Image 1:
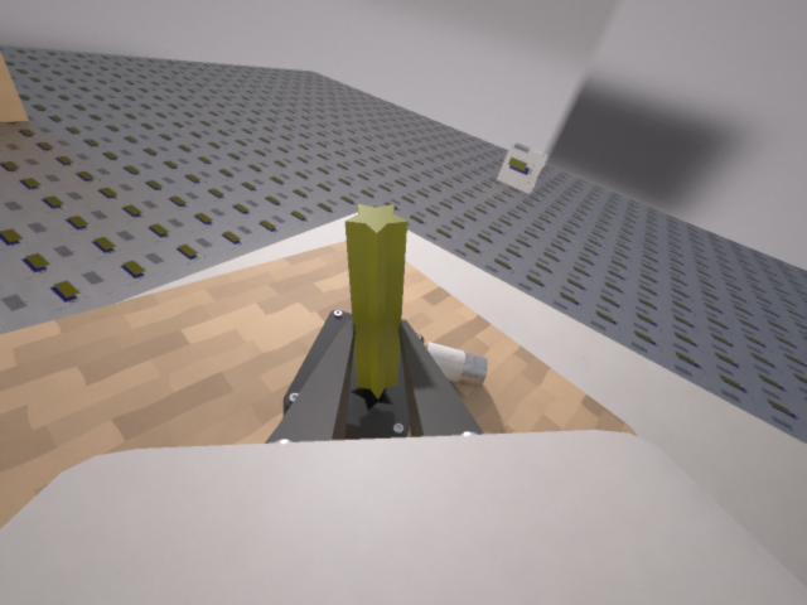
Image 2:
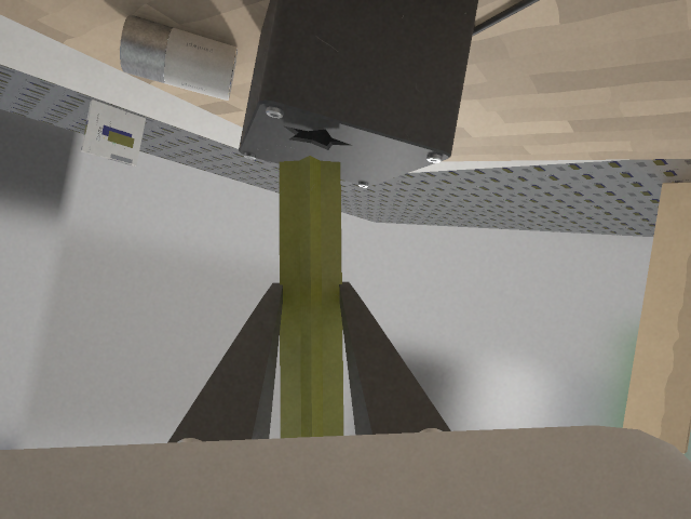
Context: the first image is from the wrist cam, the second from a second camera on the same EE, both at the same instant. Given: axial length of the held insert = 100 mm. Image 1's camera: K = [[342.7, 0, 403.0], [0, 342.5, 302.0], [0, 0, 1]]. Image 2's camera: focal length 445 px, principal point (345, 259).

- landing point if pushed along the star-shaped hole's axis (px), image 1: (374, 390)

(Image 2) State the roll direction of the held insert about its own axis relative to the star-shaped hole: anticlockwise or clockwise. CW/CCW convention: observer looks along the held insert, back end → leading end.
anticlockwise

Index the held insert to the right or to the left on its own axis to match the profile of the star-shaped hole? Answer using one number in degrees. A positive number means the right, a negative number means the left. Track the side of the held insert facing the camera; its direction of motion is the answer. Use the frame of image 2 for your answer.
+15
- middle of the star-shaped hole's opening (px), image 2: (315, 138)
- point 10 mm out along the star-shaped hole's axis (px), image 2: (310, 165)

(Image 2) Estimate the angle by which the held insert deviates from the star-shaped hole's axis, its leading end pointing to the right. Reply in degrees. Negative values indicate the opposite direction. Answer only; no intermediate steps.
-11

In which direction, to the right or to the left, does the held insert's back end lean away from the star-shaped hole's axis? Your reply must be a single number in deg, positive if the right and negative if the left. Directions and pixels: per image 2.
+11

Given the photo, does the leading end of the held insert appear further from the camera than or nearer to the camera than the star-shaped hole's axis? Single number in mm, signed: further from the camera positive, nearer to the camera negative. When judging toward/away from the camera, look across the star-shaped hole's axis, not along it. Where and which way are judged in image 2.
+1.0

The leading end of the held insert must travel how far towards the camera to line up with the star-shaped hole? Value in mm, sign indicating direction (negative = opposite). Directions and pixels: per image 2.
+1.0
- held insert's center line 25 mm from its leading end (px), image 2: (310, 233)
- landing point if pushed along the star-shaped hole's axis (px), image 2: (314, 139)
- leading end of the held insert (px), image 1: (377, 380)
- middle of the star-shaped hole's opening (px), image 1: (373, 392)

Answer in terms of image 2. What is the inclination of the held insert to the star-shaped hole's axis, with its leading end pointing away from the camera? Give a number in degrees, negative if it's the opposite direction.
+3

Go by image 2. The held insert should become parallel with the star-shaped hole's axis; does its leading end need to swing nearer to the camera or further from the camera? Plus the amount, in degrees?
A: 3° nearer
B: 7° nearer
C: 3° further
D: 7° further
A
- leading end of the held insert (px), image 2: (310, 164)
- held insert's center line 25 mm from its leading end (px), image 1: (377, 351)
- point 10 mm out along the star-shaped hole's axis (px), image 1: (377, 381)

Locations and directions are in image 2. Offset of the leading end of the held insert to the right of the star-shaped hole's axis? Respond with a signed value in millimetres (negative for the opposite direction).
-0.3

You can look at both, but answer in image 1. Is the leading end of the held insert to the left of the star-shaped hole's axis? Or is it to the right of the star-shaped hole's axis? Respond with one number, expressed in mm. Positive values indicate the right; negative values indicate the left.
+0.1

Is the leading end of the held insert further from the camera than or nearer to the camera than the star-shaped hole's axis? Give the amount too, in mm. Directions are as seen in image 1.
1.0 mm further

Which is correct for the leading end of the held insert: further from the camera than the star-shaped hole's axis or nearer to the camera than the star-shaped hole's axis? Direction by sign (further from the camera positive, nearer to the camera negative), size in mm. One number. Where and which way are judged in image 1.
+1.0

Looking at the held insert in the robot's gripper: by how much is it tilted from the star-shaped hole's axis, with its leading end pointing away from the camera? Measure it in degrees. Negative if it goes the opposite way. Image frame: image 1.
+5

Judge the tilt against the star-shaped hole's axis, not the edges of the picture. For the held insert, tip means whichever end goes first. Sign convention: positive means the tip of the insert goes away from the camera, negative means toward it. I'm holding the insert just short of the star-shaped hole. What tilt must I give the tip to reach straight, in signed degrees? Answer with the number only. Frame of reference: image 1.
-5
